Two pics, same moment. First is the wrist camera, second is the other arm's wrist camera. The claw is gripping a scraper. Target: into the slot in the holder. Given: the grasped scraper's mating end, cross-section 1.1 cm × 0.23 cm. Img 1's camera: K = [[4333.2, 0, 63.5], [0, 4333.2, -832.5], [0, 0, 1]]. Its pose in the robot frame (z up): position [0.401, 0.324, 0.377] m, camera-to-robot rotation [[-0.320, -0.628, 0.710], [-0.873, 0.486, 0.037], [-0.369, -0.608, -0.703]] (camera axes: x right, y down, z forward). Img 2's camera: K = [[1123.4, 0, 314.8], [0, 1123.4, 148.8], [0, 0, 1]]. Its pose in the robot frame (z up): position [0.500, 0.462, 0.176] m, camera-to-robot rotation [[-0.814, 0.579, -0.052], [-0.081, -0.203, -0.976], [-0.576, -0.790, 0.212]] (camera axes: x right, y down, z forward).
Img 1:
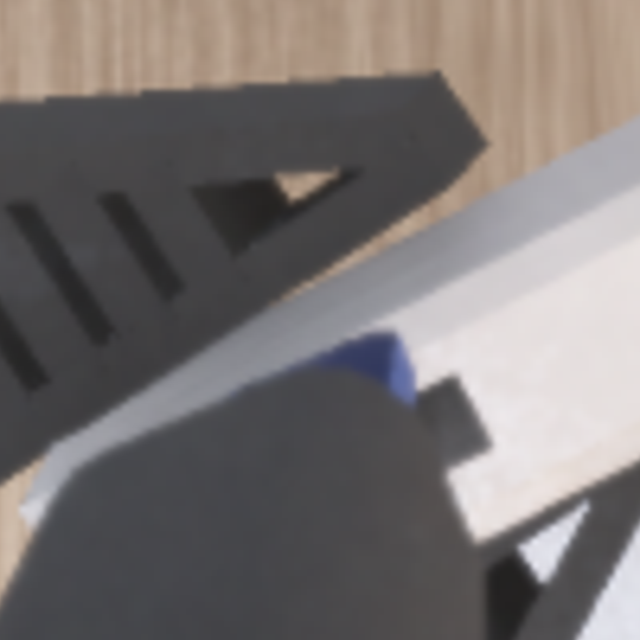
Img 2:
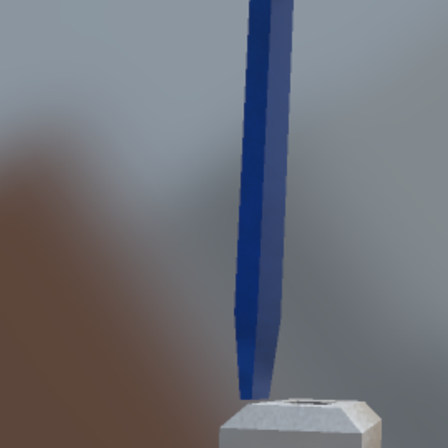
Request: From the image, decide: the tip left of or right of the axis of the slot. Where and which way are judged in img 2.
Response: left
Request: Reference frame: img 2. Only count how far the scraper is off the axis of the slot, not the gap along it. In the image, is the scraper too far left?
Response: Yes
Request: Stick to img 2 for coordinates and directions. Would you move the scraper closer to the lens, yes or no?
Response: Yes
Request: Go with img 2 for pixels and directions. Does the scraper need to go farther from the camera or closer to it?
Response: Closer to the camera, by 0.7 mm.
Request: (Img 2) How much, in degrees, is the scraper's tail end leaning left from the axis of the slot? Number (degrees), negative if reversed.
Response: 0.0
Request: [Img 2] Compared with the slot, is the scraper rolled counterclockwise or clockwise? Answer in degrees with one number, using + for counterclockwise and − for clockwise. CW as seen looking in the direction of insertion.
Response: -3.9
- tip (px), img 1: (309, 369)
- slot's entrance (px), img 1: (361, 469)
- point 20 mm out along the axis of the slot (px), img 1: (347, 554)
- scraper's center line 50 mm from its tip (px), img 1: (253, 590)
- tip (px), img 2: (254, 399)
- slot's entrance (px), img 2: (310, 402)
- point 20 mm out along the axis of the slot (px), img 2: (317, 198)
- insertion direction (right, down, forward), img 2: [-0.03, 0.98, -0.20]
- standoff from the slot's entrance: 0.1 mm
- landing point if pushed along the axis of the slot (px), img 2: (254, 400)
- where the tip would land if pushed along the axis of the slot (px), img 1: (310, 368)
